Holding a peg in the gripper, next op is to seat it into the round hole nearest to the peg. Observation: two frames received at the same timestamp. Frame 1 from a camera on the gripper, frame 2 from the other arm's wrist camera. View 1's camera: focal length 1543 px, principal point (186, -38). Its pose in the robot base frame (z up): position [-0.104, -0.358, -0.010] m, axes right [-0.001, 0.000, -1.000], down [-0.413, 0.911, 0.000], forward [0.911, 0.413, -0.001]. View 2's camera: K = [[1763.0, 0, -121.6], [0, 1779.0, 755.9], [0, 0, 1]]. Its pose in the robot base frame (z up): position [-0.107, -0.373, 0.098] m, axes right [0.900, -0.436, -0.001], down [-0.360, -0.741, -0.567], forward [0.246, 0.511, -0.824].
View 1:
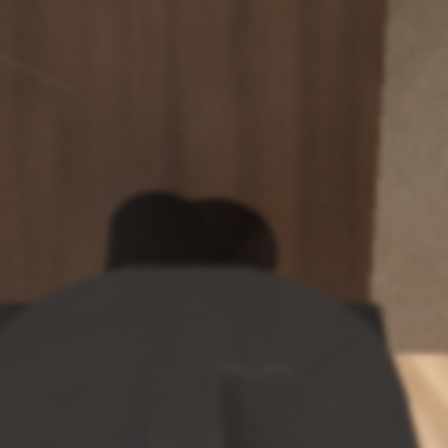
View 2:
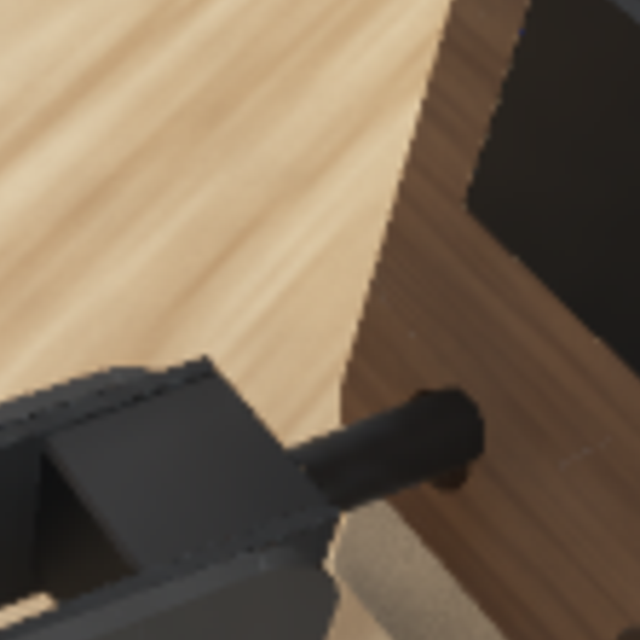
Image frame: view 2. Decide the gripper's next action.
Move the peg 4.0 mm away from the viewer. Then slide it straight in.
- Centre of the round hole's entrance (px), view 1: (211, 253)
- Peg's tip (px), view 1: (157, 233)
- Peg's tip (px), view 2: (458, 425)
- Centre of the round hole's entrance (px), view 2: (436, 441)
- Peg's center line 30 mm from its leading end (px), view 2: (150, 545)
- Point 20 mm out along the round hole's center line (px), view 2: (238, 518)
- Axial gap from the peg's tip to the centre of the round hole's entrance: 0.2 mm
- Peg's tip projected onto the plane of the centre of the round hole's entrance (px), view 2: (460, 424)
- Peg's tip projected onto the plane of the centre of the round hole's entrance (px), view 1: (157, 231)
